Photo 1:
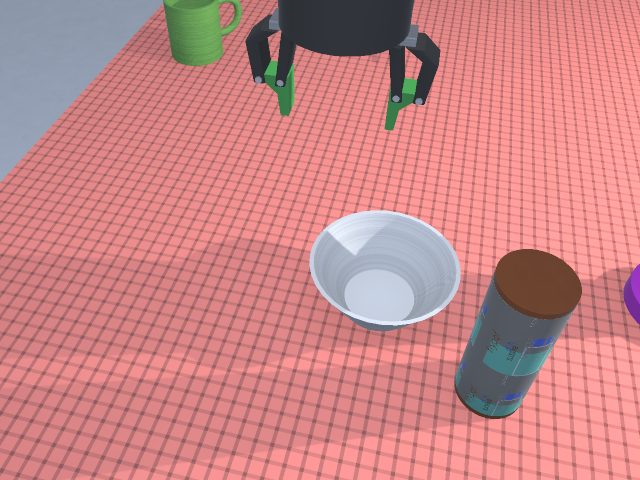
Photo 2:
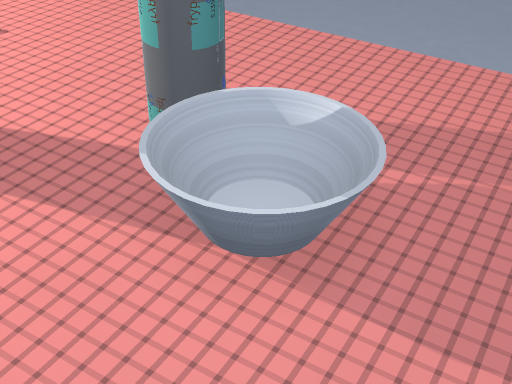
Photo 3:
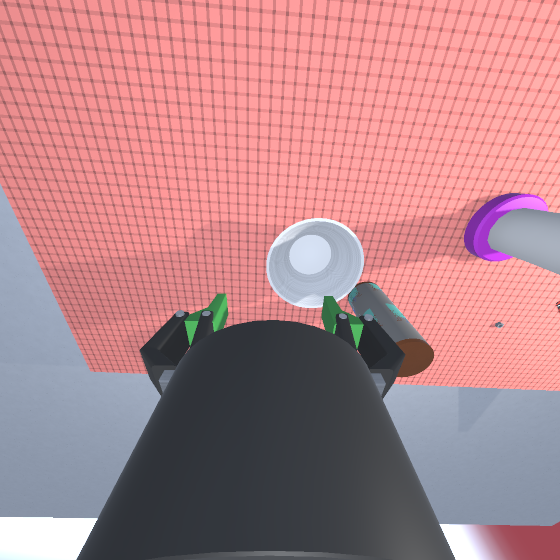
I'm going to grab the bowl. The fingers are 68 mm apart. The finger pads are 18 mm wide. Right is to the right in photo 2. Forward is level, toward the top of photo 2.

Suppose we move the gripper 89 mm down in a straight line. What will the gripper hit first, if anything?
Nothing
